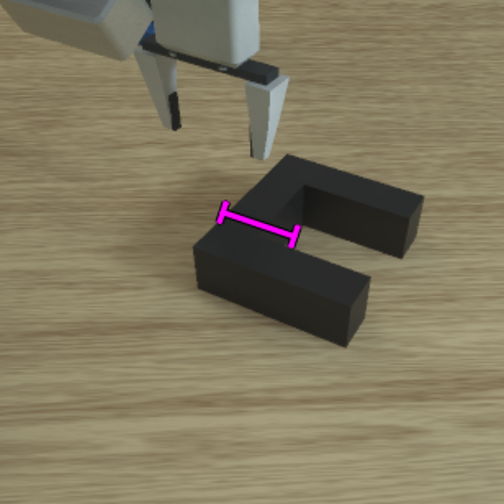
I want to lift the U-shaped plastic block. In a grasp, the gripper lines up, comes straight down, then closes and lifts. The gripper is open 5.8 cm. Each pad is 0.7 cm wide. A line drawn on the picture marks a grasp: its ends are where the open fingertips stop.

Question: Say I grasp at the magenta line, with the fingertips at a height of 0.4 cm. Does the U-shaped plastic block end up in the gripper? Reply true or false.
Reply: true
